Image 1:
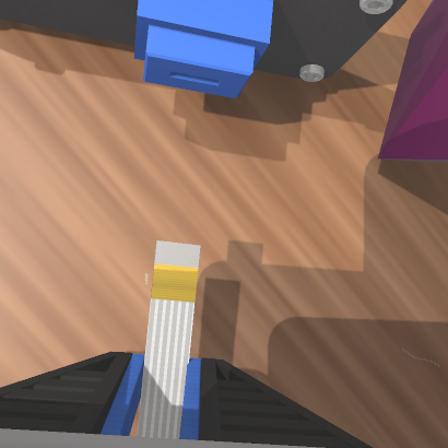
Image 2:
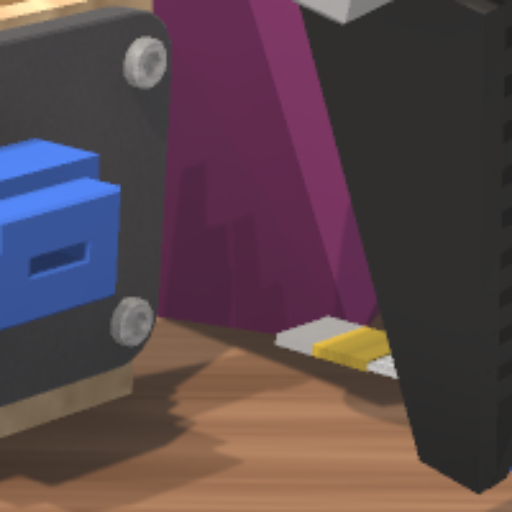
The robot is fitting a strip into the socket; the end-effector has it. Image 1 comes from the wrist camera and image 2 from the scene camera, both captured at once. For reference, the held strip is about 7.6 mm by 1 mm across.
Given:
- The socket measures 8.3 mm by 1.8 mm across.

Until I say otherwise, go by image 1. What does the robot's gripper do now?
It's lined up and straight, so slide it straight in.
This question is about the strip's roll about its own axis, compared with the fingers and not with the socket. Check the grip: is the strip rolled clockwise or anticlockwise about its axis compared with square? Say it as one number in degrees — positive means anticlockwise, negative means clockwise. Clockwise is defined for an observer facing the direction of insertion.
-9
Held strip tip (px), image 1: (178, 243)
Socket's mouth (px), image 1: (195, 78)
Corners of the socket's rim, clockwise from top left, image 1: (172, 72), (219, 81), (217, 85), (171, 76)
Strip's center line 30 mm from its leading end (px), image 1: (161, 417)
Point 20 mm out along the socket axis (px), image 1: (184, 189)
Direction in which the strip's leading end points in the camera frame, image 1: [0.09, -0.99, 0.06]
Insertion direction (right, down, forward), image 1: [0.09, -0.99, 0.06]
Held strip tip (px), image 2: (302, 330)
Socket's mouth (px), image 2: (59, 260)
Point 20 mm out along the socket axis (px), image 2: (220, 306)
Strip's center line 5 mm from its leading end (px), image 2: (347, 343)
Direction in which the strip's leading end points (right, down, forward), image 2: [-0.63, -0.26, 0.74]
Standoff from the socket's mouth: 29 mm
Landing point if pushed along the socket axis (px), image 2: (58, 260)
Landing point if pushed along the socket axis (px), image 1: (194, 78)
